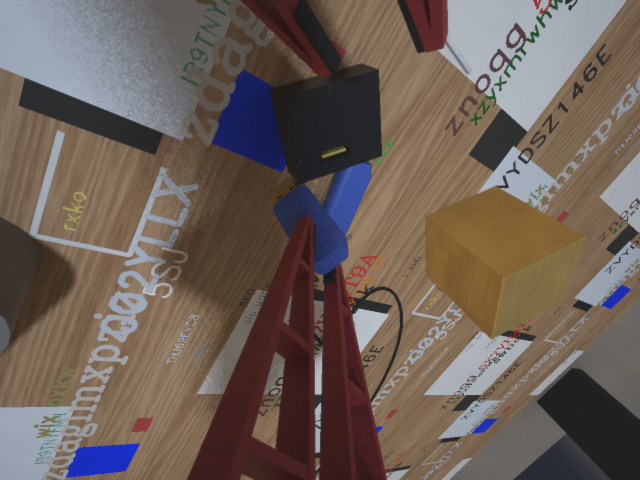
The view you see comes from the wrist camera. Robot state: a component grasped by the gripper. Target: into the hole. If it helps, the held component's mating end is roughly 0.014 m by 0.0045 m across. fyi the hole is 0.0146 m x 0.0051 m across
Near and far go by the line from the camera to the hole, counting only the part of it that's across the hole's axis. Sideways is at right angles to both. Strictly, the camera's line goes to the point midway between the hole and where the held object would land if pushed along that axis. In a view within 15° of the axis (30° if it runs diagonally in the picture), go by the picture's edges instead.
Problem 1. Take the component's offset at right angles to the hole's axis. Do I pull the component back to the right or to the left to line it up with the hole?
right

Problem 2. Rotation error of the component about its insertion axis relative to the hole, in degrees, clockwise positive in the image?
-22

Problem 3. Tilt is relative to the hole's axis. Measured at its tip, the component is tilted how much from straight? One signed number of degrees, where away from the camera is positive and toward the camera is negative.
-3°
